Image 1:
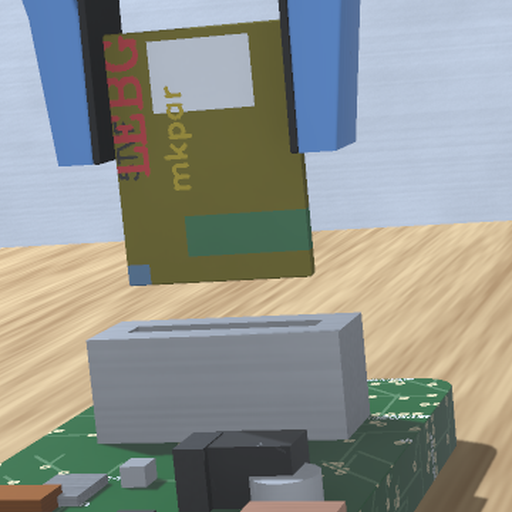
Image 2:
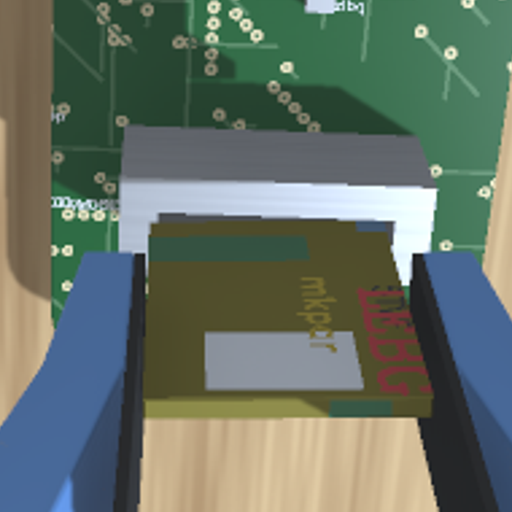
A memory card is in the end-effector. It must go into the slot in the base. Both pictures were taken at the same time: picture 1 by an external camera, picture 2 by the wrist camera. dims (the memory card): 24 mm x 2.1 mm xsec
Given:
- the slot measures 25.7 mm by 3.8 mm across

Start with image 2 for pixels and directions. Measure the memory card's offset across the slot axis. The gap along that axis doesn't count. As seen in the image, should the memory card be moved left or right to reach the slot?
Right
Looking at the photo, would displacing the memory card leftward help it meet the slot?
No
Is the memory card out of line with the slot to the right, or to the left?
left
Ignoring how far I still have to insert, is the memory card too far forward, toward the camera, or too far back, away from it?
It's too far forward.
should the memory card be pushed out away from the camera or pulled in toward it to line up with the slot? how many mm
pushed out away from the camera, 4 mm
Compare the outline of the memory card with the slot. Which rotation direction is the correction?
Clockwise
